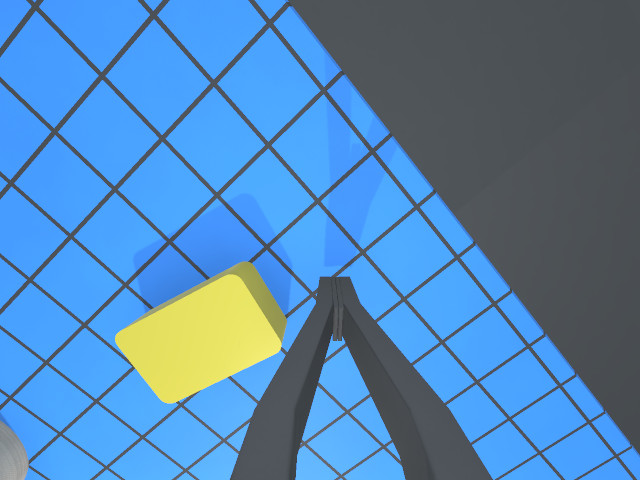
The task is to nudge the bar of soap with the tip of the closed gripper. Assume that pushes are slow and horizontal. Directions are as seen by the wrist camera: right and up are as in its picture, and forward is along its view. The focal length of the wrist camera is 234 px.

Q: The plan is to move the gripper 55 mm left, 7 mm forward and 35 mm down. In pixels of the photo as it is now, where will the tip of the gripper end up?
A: (246, 344)

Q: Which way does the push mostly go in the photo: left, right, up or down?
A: left

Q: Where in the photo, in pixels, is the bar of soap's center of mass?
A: (208, 330)

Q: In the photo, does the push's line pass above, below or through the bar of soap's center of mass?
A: Below it

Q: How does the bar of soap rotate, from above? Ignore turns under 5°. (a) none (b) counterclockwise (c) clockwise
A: c
